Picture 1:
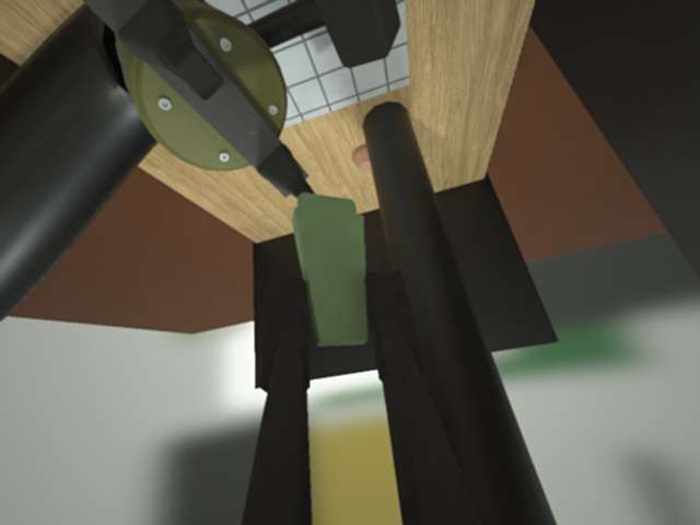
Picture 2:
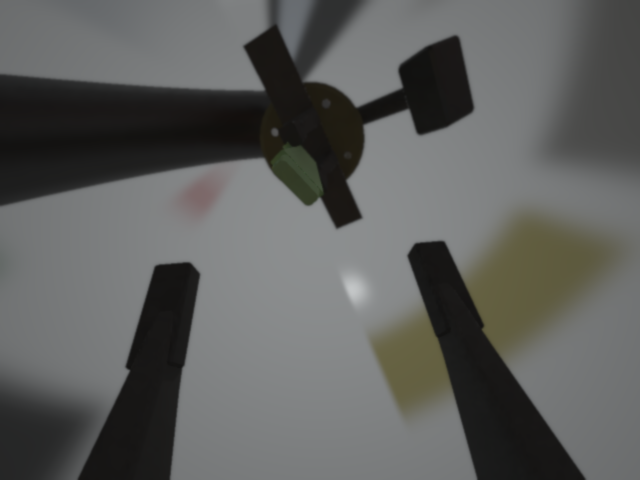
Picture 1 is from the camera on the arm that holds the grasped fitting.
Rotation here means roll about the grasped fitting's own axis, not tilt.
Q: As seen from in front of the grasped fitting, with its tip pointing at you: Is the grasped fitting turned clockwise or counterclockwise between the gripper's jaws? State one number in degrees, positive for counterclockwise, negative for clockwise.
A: 16
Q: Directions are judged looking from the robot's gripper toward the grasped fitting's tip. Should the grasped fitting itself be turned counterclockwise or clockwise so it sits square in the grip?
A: Counterclockwise
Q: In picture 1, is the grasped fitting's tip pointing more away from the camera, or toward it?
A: Away
